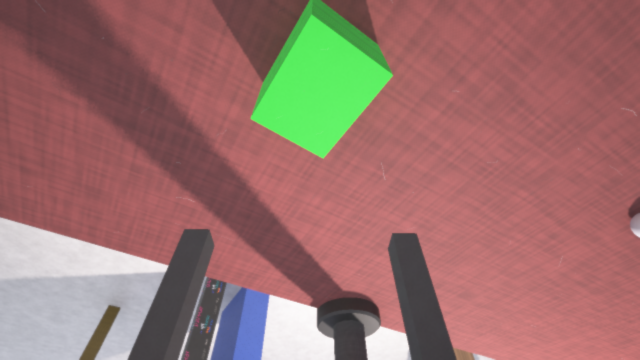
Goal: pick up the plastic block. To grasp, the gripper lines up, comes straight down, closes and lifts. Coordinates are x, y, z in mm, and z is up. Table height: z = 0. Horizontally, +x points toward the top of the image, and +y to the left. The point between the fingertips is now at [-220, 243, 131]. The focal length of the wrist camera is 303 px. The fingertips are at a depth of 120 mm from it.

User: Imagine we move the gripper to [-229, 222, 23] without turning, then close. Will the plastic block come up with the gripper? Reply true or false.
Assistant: false

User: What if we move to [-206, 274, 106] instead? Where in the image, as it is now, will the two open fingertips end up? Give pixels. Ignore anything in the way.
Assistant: [146, 171] and [311, 175]

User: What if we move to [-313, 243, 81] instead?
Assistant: [260, 265] and [358, 267]

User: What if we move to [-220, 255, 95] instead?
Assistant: [207, 178] and [351, 181]

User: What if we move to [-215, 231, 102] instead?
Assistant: [252, 179] and [405, 183]
